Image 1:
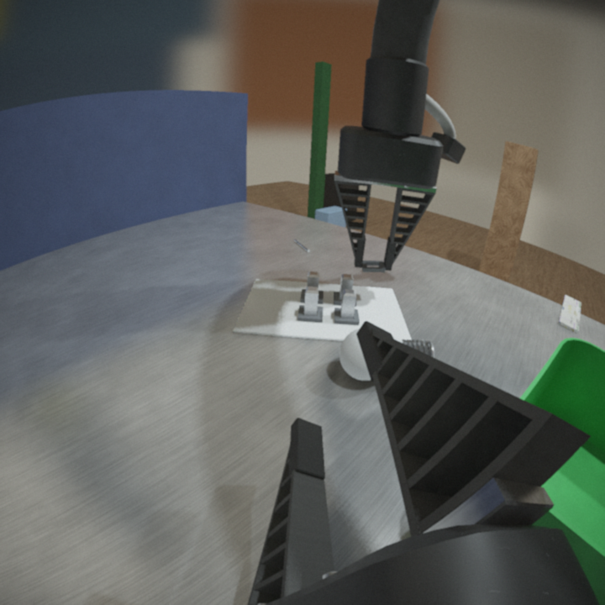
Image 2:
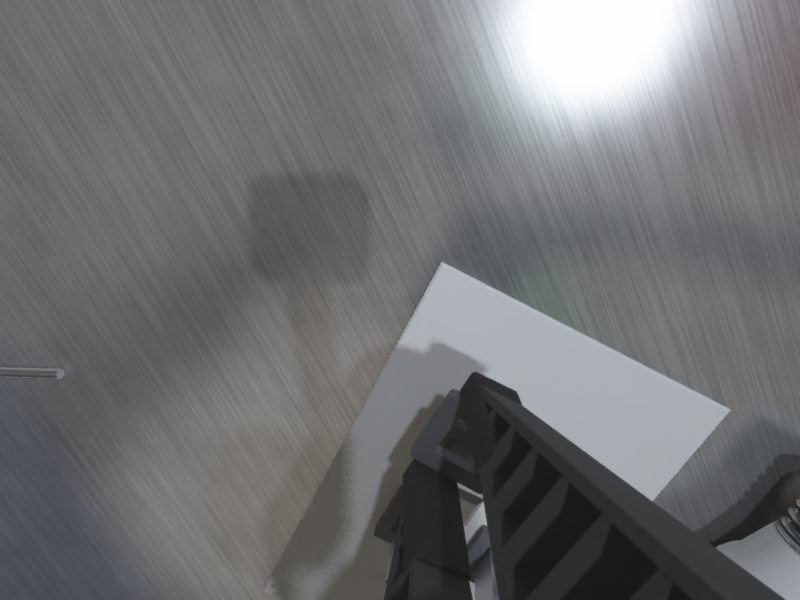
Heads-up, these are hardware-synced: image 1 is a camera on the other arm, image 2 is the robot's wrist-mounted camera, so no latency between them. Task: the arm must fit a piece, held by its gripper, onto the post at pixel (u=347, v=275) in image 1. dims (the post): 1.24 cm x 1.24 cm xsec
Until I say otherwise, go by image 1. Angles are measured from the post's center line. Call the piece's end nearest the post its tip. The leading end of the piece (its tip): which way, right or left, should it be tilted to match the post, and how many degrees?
Left, 5°
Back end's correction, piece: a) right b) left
a
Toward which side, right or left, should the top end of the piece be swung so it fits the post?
right
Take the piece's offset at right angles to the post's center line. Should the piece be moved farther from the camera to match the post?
No
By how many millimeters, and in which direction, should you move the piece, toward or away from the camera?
16.6 mm toward the camera
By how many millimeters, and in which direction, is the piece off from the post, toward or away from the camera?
16.6 mm away from the camera
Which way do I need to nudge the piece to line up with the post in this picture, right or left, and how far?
Left, 26.4 mm
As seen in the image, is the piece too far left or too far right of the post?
Too far right
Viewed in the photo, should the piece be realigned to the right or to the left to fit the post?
Left
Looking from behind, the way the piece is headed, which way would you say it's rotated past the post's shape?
Clockwise.
